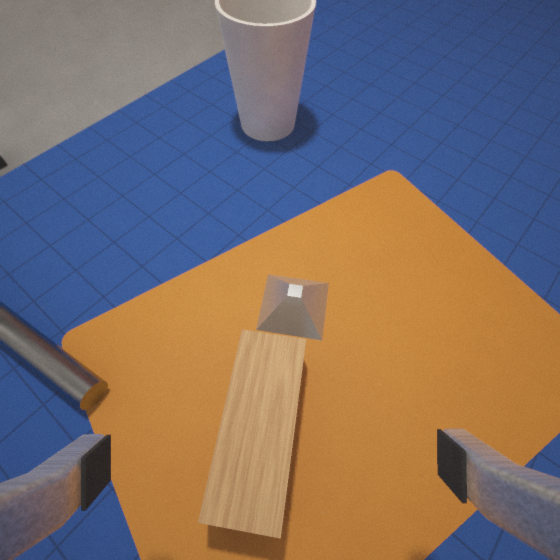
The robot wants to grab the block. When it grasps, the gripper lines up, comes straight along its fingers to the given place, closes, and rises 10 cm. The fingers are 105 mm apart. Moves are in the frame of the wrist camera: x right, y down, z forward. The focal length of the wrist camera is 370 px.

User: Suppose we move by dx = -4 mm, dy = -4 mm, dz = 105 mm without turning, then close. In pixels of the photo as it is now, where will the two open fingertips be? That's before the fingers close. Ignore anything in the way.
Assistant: (184, 367) and (357, 365)

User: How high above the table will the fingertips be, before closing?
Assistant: 14 mm

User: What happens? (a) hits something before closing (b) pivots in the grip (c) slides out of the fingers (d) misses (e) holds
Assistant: e

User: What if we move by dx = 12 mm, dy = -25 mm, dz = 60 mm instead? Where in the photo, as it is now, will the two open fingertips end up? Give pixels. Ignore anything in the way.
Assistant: (193, 346) and (409, 343)

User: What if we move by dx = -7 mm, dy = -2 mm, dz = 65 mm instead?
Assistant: (157, 390) and (368, 387)

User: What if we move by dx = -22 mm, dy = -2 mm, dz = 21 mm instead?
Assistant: (80, 425) and (356, 421)

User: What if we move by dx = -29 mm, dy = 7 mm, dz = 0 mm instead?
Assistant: (20, 479) and (347, 473)
